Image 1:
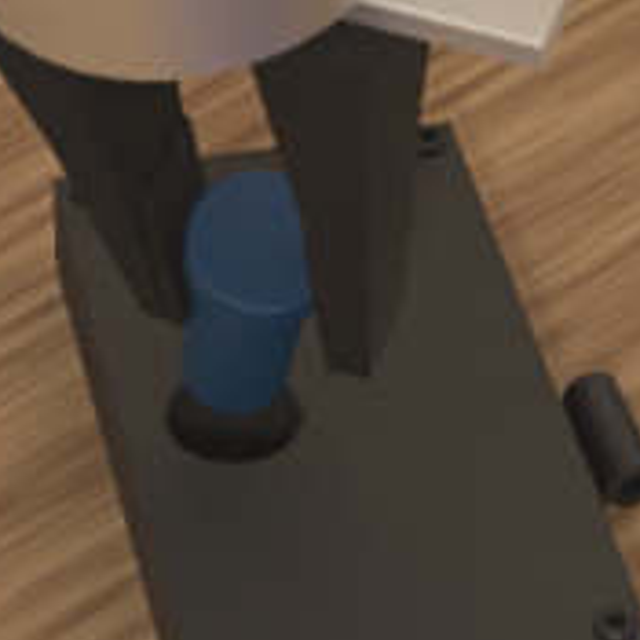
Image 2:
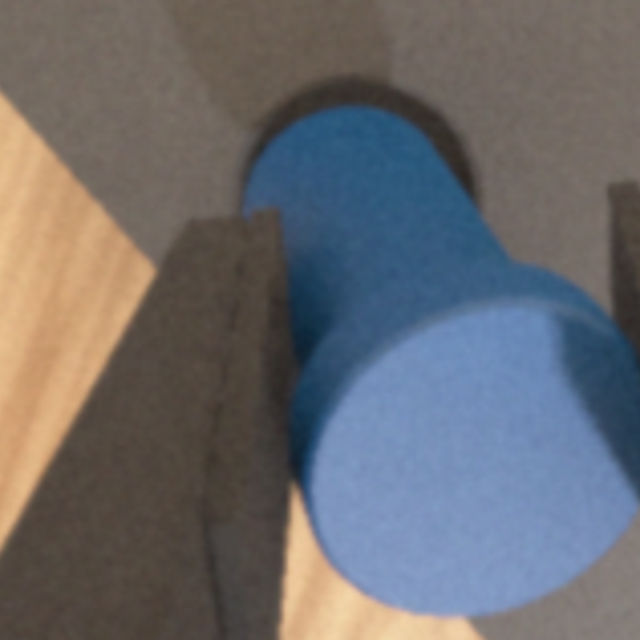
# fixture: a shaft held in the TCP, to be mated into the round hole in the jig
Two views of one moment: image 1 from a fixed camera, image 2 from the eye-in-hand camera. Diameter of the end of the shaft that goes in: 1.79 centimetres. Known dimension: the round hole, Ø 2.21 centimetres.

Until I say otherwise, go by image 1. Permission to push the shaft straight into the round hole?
No. Tilt the shaft's tail end 6° left and 21° away from the camera, pivoting on its leading end. Then push it straight in.
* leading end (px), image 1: (234, 361)
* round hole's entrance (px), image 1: (233, 412)
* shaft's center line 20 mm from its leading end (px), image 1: (248, 306)
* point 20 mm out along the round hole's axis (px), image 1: (234, 322)
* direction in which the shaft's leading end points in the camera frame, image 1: [-0.06, 0.31, 0.95]
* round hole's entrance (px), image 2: (356, 201)
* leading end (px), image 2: (346, 204)
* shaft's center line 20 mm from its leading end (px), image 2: (403, 309)
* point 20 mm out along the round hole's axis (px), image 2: (346, 236)
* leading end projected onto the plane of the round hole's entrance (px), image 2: (351, 188)
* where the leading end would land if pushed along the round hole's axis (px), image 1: (234, 407)
